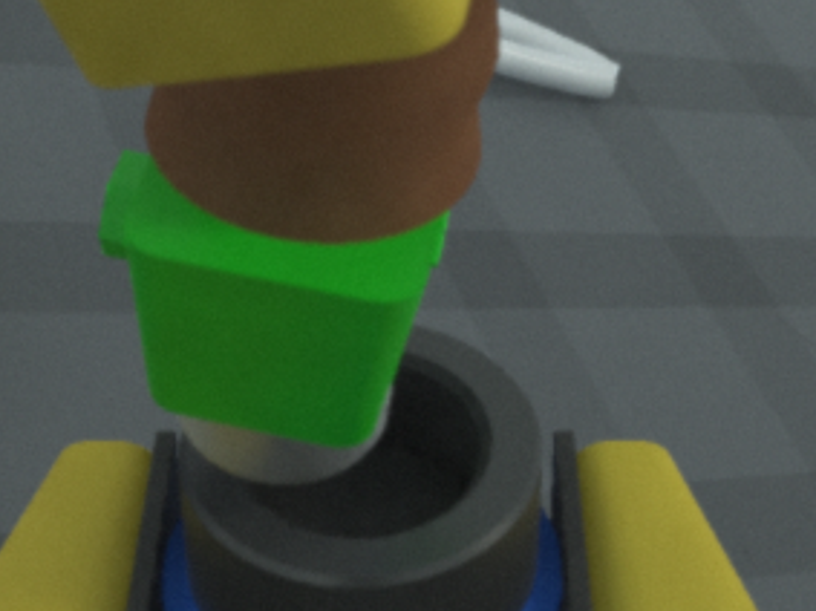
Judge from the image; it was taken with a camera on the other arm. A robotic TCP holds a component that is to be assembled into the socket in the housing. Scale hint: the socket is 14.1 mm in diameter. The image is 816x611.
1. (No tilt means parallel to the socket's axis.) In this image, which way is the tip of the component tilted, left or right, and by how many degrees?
Left, 7 degrees

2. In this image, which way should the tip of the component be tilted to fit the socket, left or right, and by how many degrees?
Right, 7 degrees

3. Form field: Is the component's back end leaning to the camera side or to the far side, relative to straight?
The back end leans 3° to the camera side.

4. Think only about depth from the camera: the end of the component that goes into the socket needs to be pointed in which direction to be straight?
Toward the camera

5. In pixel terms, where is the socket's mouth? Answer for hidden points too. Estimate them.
(361, 437)

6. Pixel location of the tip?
(280, 403)

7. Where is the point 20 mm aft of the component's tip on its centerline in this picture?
(314, 130)

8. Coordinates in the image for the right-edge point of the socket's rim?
(480, 431)

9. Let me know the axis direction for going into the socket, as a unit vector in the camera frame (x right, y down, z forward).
[0.00, 0.90, 0.43]

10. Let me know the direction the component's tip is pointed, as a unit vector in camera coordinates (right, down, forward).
[-0.12, 0.87, 0.48]

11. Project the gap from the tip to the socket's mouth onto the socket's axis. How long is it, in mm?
2.7 mm

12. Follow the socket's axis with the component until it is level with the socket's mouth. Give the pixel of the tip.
(281, 439)
